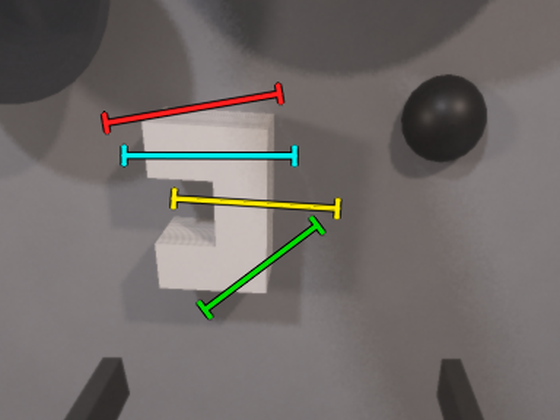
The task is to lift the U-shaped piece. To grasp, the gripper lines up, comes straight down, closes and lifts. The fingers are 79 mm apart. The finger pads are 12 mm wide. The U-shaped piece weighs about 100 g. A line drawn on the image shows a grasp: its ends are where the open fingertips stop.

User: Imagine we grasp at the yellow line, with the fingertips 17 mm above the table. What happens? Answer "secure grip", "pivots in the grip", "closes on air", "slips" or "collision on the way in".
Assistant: secure grip
